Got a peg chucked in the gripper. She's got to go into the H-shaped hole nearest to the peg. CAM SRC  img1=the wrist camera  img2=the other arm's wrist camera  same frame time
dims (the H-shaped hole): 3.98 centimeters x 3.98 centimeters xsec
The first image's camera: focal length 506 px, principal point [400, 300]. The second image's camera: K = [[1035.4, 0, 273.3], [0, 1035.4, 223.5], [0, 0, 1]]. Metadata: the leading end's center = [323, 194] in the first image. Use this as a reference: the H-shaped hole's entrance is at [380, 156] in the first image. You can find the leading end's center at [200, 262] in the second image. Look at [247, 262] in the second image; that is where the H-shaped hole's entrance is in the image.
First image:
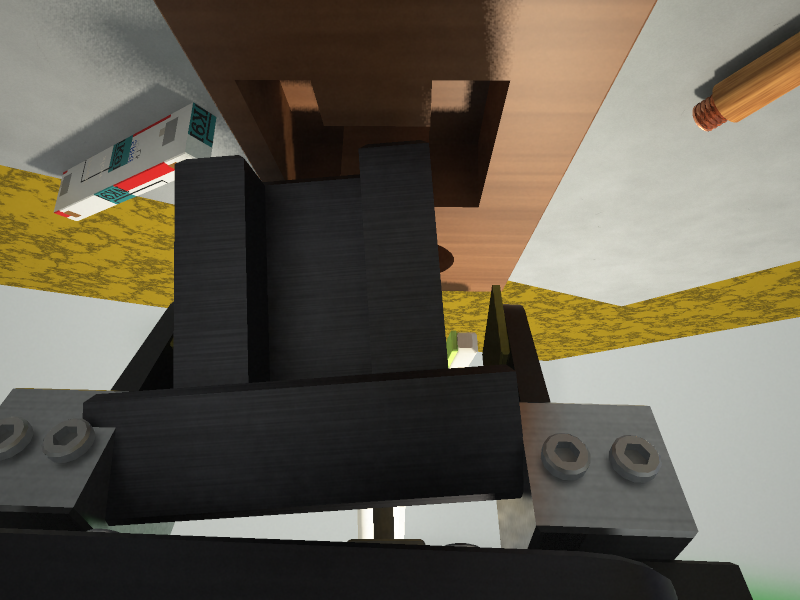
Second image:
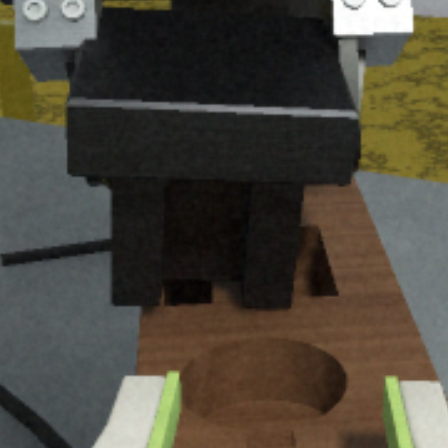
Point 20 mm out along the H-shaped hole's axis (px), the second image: [244, 186]
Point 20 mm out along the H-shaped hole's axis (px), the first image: [376, 259]
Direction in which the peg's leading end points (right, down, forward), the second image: [-0.08, 0.86, 0.50]
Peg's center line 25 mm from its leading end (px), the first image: [330, 322]

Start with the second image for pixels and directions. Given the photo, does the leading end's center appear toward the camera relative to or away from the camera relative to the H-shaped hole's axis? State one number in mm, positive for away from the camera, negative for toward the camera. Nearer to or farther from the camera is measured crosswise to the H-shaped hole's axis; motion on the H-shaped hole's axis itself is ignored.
-7.1

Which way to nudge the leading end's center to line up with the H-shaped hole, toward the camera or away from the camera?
Away

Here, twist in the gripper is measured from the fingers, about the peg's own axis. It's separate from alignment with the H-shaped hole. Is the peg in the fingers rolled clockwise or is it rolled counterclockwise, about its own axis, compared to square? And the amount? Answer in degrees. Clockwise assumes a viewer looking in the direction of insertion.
0.3 degrees clockwise
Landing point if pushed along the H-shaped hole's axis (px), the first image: [325, 175]
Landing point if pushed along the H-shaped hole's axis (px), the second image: [200, 278]

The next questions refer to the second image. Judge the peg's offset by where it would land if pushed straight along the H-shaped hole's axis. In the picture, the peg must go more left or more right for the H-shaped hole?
More right

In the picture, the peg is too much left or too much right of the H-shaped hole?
Too much left

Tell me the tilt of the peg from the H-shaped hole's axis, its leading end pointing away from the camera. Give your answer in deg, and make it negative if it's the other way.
+6.3

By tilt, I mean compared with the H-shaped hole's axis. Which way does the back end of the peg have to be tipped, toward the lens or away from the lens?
Away from the lens

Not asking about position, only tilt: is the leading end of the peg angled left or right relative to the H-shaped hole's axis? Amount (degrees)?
5.7 degrees left

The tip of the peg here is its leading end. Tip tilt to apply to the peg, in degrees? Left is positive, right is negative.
-5.7°
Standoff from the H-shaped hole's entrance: 4.0 mm
